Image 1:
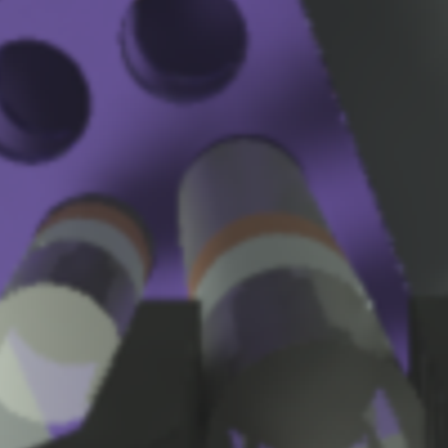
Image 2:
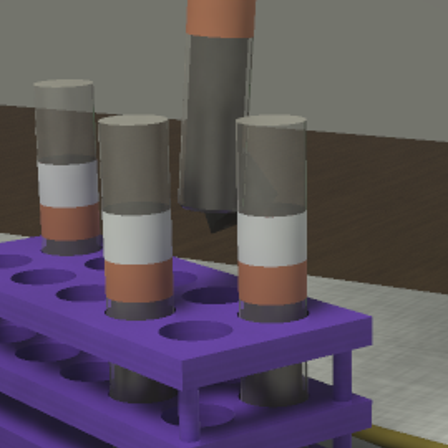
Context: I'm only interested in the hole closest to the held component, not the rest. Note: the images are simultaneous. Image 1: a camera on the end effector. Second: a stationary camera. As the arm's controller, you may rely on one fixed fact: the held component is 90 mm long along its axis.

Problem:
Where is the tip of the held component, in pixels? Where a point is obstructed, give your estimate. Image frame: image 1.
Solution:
(243,203)
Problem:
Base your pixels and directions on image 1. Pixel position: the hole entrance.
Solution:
(245,195)
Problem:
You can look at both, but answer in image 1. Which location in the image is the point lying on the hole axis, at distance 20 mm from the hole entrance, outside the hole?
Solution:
(243,226)
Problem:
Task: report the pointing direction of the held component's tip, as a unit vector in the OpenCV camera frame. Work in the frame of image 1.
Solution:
[-0.03, -0.28, 0.96]
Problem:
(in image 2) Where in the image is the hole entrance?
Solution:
(216,295)
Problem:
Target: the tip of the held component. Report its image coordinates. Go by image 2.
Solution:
(210,207)
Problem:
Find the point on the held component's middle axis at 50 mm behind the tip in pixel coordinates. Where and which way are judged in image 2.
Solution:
(220,15)
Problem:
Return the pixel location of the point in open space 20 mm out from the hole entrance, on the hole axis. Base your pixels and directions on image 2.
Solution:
(214,222)
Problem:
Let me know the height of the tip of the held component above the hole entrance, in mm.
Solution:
23.2 mm
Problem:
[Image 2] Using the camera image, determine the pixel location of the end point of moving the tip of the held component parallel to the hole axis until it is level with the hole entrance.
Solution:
(212,291)
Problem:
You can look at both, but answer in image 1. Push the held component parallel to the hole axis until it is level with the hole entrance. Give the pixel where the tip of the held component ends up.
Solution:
(245,169)
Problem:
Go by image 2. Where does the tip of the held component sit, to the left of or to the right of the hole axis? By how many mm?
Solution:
Left, 1.0 mm
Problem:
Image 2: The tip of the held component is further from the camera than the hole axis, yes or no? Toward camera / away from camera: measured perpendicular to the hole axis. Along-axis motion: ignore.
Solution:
Yes
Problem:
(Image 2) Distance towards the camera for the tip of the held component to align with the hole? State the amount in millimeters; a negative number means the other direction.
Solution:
3.8
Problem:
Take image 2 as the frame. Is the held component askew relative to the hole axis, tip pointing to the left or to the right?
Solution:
Left
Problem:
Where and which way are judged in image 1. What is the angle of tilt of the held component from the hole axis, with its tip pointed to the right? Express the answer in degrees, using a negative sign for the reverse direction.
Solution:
-4
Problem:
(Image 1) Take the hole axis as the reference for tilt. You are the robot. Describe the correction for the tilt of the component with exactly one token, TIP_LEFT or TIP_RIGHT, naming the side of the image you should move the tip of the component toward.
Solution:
TIP_RIGHT
